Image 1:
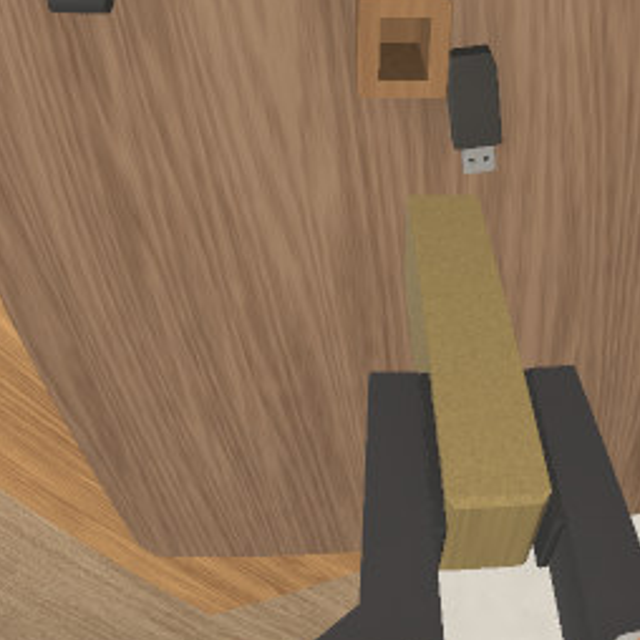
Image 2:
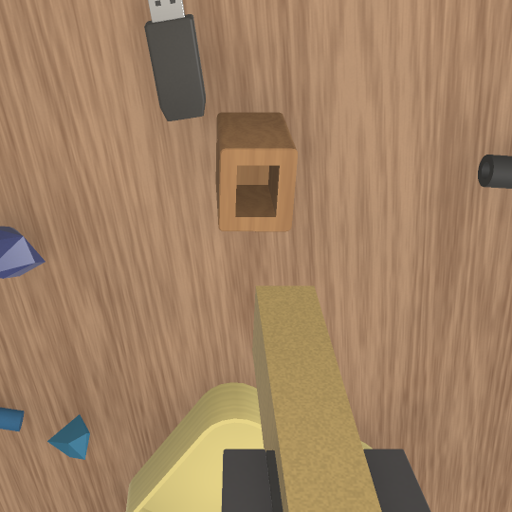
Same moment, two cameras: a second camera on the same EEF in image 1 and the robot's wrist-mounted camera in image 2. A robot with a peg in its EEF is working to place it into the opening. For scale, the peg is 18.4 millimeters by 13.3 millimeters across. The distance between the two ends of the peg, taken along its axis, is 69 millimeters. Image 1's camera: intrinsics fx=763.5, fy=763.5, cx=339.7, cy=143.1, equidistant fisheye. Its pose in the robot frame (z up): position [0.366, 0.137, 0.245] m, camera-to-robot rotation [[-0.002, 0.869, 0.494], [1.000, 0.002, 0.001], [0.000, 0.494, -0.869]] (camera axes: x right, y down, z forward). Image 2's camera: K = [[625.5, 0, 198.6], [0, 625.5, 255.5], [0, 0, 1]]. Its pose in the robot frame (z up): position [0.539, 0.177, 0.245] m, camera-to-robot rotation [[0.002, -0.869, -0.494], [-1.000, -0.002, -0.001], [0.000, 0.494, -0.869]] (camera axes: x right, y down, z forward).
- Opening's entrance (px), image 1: (404, 49)
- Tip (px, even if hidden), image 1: (439, 230)
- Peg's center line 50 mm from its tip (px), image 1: (473, 429)
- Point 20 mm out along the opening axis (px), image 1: (410, 78)
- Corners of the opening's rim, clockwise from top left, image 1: (379, 17), (431, 17), (428, 80), (378, 80)
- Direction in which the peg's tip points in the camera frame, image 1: [0.00, -0.49, 0.87]
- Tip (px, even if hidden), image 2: (281, 316)
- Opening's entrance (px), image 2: (257, 191)
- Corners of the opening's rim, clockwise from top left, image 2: (237, 165), (279, 165), (276, 217), (235, 217)
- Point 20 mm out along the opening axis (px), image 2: (261, 216)
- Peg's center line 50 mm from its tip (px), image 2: (316, 490)
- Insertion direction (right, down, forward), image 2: [0.00, -0.49, 0.87]
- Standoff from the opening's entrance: 82 mm
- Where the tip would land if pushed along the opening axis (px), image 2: (254, 180)
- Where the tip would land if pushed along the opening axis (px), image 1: (407, 63)
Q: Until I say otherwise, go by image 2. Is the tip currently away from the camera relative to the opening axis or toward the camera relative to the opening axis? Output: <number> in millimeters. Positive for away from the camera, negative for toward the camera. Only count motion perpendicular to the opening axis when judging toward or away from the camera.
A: -4
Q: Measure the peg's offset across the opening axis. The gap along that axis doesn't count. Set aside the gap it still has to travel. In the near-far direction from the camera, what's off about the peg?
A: It's too near the camera.
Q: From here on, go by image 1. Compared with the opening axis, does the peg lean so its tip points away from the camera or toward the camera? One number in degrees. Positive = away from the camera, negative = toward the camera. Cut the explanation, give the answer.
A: 0
